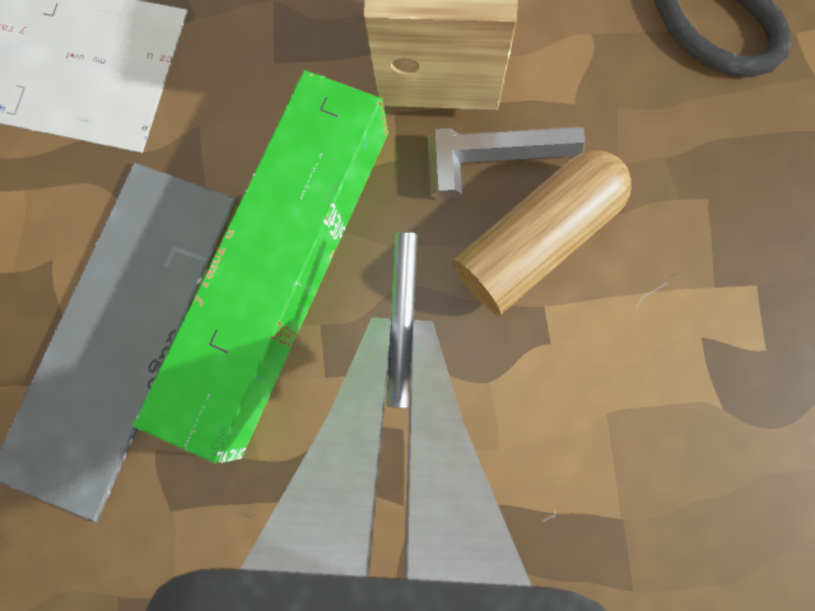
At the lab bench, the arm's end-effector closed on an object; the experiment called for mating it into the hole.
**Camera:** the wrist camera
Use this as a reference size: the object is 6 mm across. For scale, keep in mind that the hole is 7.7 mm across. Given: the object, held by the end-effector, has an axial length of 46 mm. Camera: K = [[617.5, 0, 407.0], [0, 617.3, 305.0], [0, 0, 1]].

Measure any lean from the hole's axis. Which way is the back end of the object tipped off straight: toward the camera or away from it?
The back end is tipped away from the camera.
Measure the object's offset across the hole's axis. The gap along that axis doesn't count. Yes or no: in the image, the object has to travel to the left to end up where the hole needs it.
Yes
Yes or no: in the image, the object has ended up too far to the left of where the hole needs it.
No
